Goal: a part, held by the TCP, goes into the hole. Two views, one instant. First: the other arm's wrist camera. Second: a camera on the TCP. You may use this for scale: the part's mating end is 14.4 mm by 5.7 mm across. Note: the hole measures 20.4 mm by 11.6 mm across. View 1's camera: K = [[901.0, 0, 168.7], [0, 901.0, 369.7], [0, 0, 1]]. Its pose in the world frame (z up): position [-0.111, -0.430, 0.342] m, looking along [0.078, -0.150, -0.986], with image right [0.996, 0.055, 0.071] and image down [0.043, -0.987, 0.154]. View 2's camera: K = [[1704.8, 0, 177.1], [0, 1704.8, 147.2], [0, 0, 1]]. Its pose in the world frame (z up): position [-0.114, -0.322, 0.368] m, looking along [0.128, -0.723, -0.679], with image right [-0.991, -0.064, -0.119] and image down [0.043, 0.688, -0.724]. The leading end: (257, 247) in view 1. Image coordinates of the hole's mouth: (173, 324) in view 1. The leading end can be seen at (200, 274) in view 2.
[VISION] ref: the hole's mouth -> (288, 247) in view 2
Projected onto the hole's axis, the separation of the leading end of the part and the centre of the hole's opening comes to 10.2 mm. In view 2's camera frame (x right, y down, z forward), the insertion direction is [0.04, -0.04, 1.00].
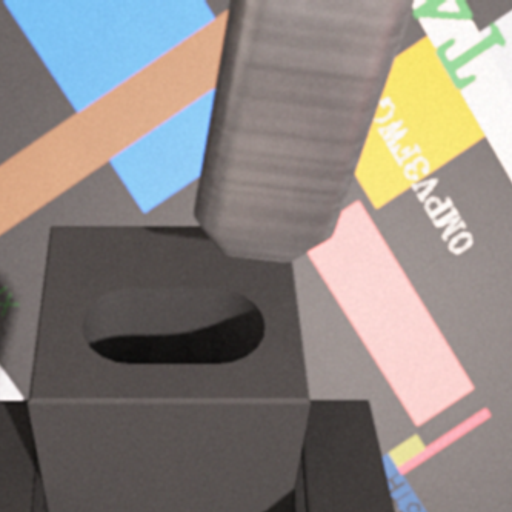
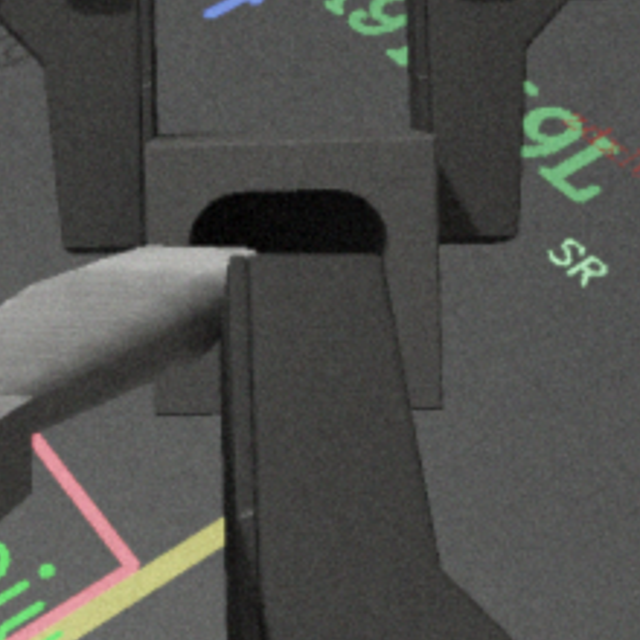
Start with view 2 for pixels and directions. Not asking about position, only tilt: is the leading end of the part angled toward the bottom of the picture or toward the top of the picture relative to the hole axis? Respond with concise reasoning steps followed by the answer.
Leading end at (200, 274)
50 mm back along its center line: (98, 331)
If it were straight, that would be at (181, 359)
The difference has a component of 26.8 px toward the top of the picture
At about 15.05 px/mm, that's 26.8 / 15.05 = 1.8 mm
Its rear end leans asin(1.8 / 50) = 2° that way, so its leading end points toward the bottom of the picture
Final answer: Down
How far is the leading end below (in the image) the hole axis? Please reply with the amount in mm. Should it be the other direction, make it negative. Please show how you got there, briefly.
Leading end at (200, 274), hole at (288, 247)
Gap along the axis ≈ 10.2 mm
Pushed straight in, it lands at (203, 263)
Its miss has a component of 16.4 px toward the bottom of the picture
Scale that way ≈ 9.86 px/mm
Offset = 16.4 / 9.86 = 1.7 mm
Final answer: 1.7
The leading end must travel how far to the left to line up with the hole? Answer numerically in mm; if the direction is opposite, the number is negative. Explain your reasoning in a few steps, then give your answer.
Leading end at (200, 274), hole at (288, 247)
Gap along the axis ≈ 10.2 mm
Pushed straight in, it lands at (203, 263)
Its miss has a component of 85.0 px to the left
Scale that way ≈ 9.9 px/mm
Offset = 85.0 / 9.9 = 8.6 mm
Final answer: -8.6
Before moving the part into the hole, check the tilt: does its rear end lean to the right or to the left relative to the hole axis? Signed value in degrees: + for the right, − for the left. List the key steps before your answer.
Leading end at (200, 274)
50 mm back along its center line: (98, 331)
If it were straight, that would be at (181, 359)
The difference has a component of 82.9 px to the left
At about 15.1 px/mm, that's 82.9 / 15.1 = 5.5 mm
Its rear end leans asin(5.5 / 50) = 6° that way, so its leading end points to the right
Final answer: -6
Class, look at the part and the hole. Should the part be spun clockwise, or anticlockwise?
anticlockwise
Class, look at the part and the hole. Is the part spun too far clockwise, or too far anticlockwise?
clockwise
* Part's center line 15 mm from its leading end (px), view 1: (288, 129)
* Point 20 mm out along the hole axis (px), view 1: (174, 180)
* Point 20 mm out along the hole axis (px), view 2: (293, 268)
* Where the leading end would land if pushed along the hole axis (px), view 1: (250, 315)
